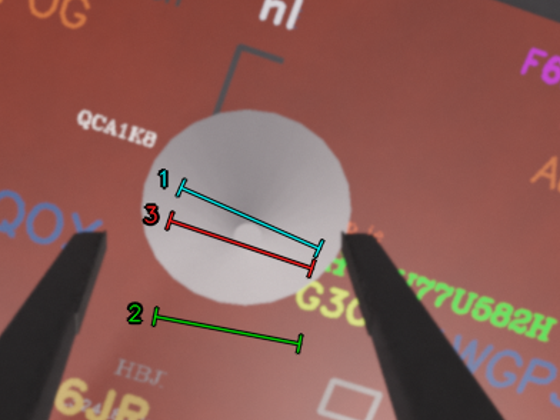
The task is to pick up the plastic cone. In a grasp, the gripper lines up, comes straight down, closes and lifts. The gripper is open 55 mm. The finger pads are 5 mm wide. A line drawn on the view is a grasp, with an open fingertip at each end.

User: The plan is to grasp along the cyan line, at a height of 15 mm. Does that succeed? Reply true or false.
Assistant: false
